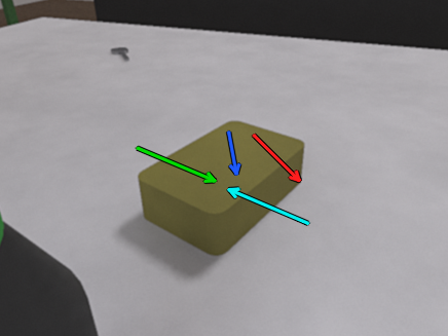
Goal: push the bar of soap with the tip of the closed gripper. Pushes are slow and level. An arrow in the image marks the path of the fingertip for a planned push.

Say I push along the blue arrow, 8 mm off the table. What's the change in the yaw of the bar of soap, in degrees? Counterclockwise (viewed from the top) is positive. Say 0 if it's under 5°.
-13
